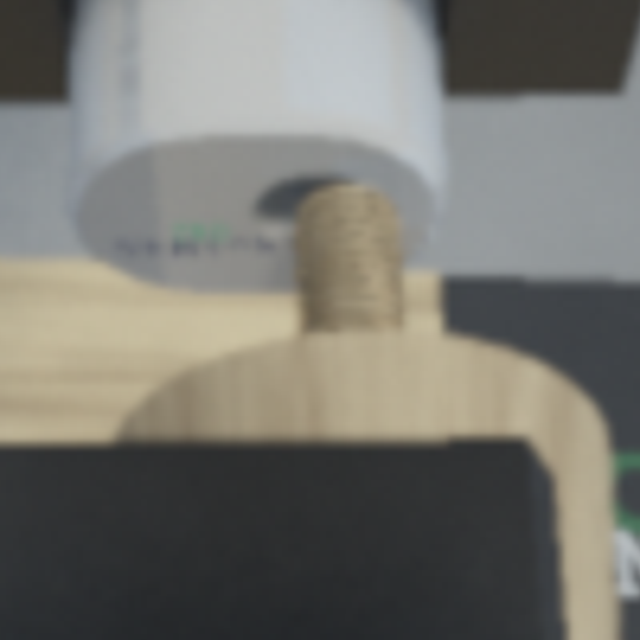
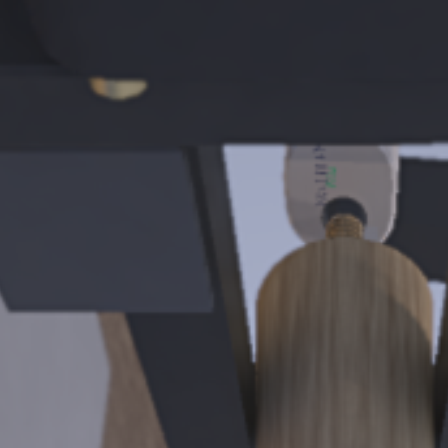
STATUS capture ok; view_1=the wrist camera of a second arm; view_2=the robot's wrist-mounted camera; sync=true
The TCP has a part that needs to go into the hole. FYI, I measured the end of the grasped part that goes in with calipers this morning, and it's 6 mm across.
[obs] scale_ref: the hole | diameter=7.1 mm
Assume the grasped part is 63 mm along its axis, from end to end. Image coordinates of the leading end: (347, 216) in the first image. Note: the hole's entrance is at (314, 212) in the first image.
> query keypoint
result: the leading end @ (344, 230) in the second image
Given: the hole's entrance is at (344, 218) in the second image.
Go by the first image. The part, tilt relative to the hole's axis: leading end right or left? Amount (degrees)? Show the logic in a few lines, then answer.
Leading end at (347, 216)
10 mm back along its center line: (352, 366)
If it were straight, that would be at (352, 373)
The difference has a component of 0.3 px right
At about 18.46 px/mm, that's 0.3 / 18.46 = 0.0 mm
Its tail end leans asin(0.0 / 10) = 0° that way
Answer: 0°
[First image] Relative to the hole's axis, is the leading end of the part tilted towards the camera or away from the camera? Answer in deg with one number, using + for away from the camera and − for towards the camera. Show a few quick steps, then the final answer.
If it were straight, the part would be seen about 56° from end-on
It's seen about 52° from end-on
Its tail end leans 56 - 52 = 4° towards the camera, so its leading end points away from the camera
Answer: 4
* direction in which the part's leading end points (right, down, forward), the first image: [-0.01, -0.91, 0.40]
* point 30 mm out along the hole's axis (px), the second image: (330, 379)
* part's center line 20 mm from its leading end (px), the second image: (344, 334)
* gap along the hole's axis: 0.3 mm
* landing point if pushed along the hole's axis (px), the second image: (344, 229)
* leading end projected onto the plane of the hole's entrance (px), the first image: (346, 211)
